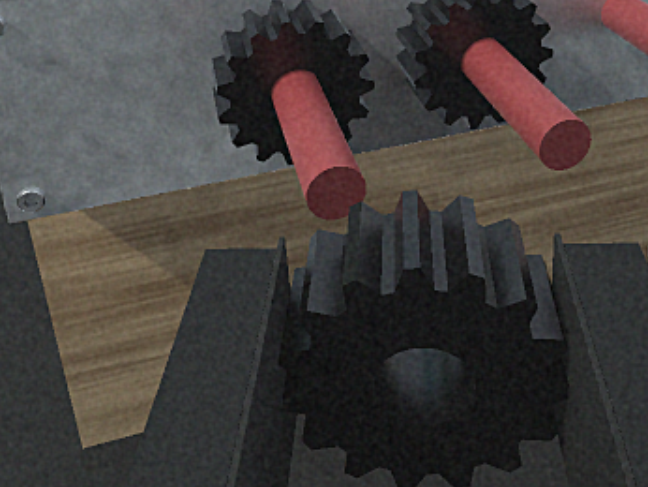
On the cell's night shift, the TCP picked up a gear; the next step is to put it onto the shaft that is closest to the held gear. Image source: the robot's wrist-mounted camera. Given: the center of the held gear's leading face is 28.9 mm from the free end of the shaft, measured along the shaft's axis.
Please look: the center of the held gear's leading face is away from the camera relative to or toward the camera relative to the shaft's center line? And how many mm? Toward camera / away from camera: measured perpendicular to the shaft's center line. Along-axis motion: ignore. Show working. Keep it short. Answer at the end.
Leading end at (420, 298), shaft at (336, 193)
Gap along the axis ≈ 28.9 mm
Pushed straight on, it lands at (358, 168)
Its miss has a component of 13.3 px toward the camera
Scale that way ≈ 5.26 px/mm
Offset = 13.3 / 5.26 = 2.5 mm
=> 2.5 mm toward
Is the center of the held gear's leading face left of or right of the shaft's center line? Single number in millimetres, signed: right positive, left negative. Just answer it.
4.8
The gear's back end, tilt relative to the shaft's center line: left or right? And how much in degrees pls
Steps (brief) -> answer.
Leading end at (420, 298)
10 mm back along its center line: (423, 367)
If it were straight, that would be at (450, 363)
The difference has a component of 26.8 px left
At about 9.19 px/mm, that's 26.8 / 9.19 = 2.9 mm
Its back end leans asin(2.9 / 10) = 17° that way, so its leading end points right
=> 17 degrees left
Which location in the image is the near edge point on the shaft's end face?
(326, 169)
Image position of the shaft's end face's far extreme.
(346, 216)
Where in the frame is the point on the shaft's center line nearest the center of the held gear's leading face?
(391, 330)
